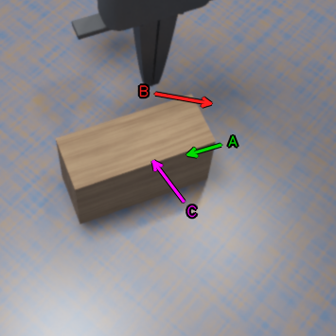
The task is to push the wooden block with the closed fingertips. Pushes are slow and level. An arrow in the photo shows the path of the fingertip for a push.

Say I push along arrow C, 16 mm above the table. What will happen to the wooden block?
It slides, and turns counterclockwise by about 15° (seen from above).

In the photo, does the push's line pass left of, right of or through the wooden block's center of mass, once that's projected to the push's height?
Right of it

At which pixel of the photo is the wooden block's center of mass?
[135, 159]

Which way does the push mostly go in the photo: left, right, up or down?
up

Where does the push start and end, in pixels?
From [183, 201] to [153, 161]
